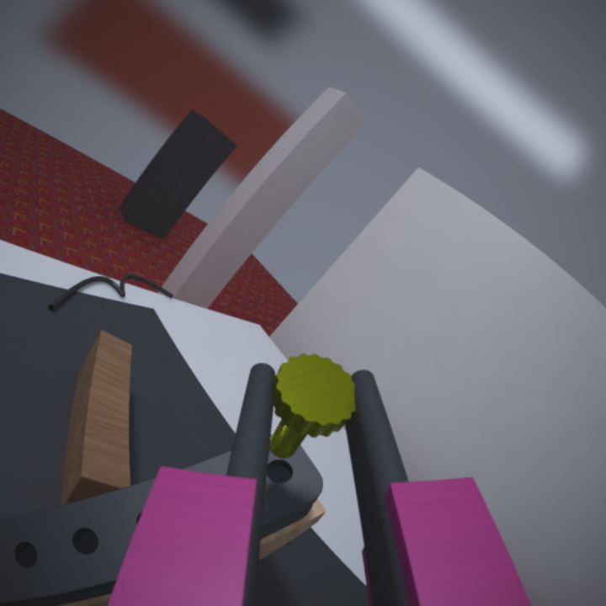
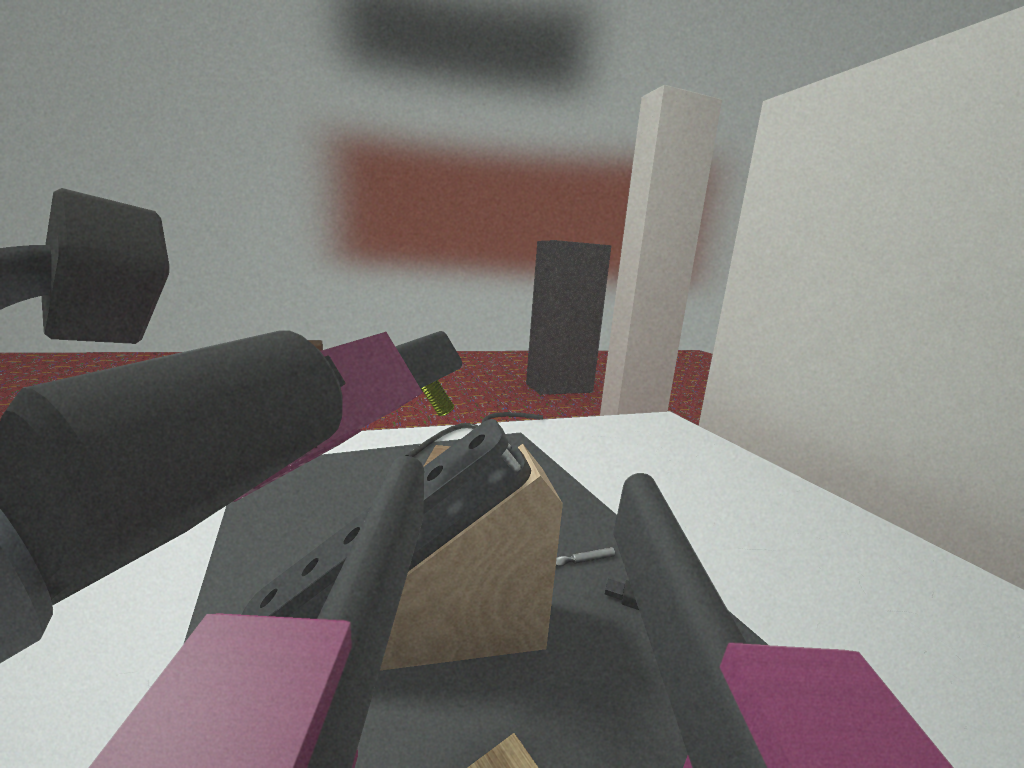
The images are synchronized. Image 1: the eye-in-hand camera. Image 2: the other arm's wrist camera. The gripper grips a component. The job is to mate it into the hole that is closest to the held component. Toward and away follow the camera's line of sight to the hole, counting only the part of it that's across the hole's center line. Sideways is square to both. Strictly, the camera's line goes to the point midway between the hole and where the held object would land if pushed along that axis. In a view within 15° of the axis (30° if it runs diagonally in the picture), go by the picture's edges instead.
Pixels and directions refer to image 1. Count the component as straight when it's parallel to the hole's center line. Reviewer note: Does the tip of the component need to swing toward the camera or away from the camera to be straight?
The tip needs to swing 2° away from the camera.
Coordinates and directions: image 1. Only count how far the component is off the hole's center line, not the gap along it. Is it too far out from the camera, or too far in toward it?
Too far in toward the camera, 0.9 mm.
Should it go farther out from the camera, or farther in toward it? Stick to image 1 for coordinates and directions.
Farther out from the camera, 0.9 mm.
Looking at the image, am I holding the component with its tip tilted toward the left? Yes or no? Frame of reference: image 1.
Yes
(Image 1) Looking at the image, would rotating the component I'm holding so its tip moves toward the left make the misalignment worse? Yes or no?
Yes
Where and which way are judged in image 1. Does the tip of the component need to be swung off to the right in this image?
Yes.
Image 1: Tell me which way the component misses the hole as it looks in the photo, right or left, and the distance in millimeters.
Left, 1.4 millimeters
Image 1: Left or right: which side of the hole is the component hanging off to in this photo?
left
